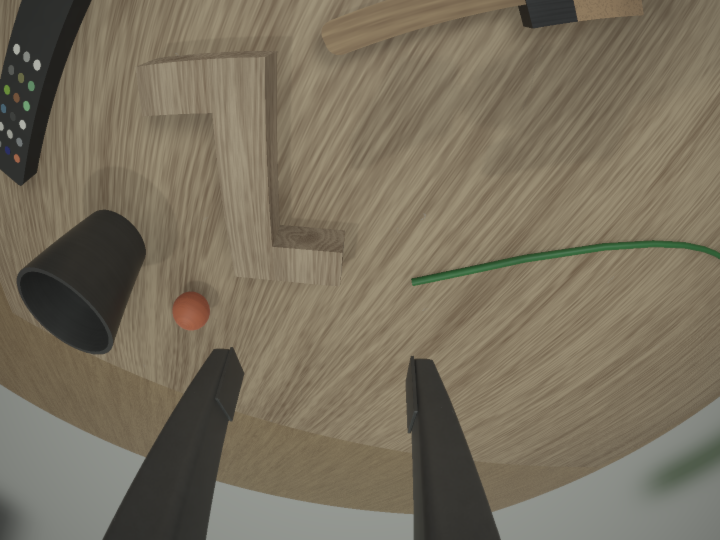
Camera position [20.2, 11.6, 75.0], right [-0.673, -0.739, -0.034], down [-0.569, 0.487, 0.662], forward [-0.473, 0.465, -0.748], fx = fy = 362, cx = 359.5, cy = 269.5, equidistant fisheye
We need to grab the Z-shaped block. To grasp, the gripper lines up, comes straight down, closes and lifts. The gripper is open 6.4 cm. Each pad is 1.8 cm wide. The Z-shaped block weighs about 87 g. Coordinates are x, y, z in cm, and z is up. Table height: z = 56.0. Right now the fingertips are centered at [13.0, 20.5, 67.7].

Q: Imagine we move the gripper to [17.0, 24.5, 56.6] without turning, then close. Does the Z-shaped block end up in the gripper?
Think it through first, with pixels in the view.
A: Open fingertips: [204, 203] and [301, 202]
Their height above the table: 0.6 cm
Way in: clear.
The fingers overlap it by 1.7 cm from their tips.
Width at the pads: 2.9 cm
Once gripped, the pads press on it head-on.
Weight: about 87 g
Center of mass: [249, 175], 2.1 cm horizontally from the middle of where it's gripped
The pads can hold that.
Answer: Yes.

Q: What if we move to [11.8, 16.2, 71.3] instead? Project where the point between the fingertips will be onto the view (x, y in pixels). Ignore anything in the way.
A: [448, 438]

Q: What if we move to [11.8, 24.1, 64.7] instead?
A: [295, 350]
